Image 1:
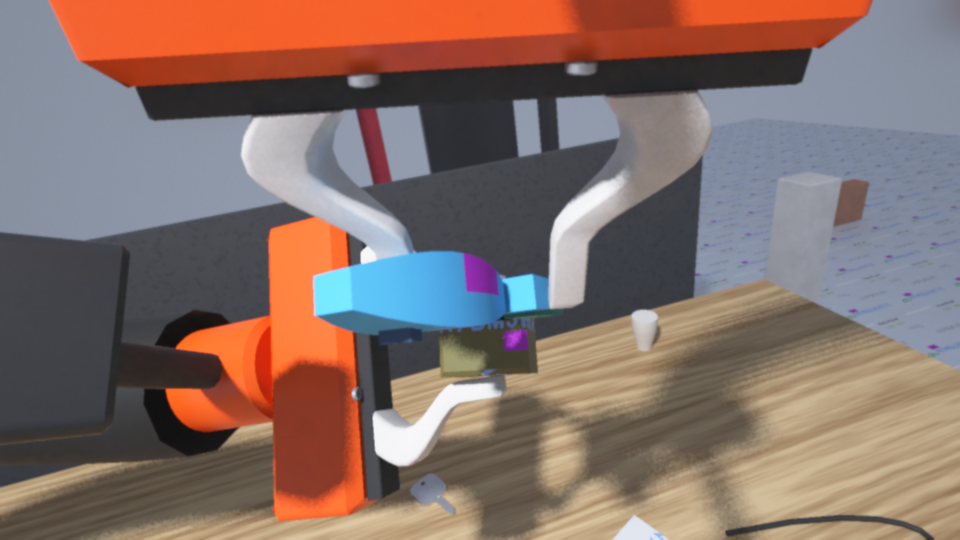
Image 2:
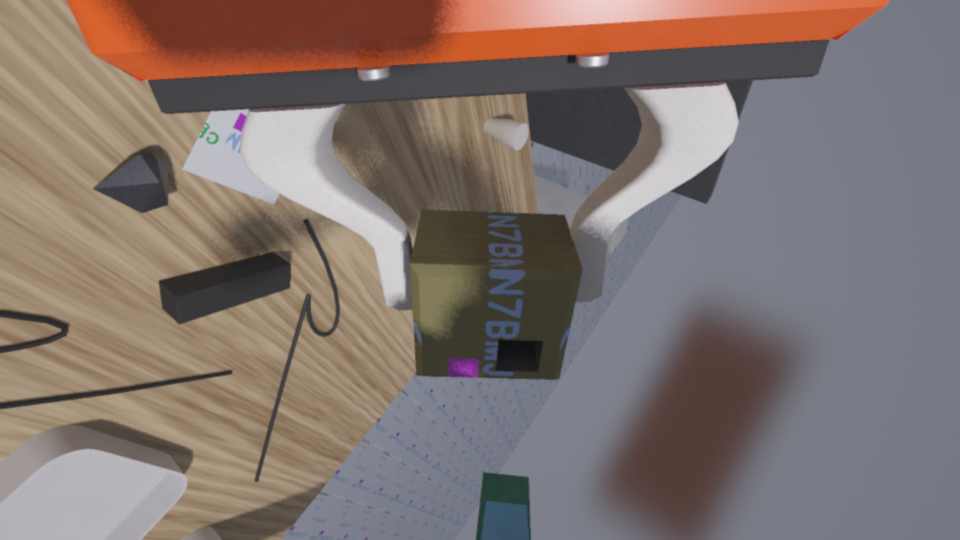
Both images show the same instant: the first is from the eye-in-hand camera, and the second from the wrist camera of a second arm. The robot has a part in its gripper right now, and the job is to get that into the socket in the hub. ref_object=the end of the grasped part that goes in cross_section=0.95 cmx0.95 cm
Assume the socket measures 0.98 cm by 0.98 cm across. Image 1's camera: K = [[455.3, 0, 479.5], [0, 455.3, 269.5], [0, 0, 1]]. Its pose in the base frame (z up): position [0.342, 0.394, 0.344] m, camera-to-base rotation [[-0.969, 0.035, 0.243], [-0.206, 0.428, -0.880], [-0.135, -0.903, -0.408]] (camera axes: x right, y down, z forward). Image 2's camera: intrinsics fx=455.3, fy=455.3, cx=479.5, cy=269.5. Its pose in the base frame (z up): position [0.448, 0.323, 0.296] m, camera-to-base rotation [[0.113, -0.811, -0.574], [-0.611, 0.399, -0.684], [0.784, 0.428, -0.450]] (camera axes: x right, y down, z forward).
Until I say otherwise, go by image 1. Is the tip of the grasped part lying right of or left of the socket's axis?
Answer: Right

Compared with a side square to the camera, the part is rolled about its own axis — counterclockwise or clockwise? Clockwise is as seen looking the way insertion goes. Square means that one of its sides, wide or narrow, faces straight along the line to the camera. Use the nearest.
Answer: Counterclockwise

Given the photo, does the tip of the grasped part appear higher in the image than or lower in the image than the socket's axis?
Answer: Lower

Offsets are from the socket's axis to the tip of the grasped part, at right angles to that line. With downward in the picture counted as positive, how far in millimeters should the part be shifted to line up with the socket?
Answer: -1.8 mm

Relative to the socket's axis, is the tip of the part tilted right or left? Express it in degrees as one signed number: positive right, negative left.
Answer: 20

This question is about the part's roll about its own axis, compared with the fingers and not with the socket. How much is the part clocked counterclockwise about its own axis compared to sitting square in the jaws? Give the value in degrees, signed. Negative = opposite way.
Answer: 3

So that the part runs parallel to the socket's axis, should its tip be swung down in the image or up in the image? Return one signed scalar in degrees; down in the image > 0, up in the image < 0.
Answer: 7

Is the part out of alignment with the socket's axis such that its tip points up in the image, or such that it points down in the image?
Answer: Up
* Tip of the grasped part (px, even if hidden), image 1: (547, 300)
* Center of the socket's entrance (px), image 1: (498, 306)
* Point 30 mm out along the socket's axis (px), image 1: (477, 292)
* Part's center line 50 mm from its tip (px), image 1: (443, 296)
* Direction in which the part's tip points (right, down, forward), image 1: [0.56, 0.07, 0.82]
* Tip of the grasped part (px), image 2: (504, 492)
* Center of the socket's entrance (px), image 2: (518, 356)
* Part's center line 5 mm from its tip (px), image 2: (503, 510)
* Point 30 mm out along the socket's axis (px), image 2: (531, 486)
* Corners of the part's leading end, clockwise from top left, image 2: (484, 472), (527, 476), (524, 512), (481, 508)
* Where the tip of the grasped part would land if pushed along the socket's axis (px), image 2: (500, 411)
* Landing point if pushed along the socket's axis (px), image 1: (553, 310)
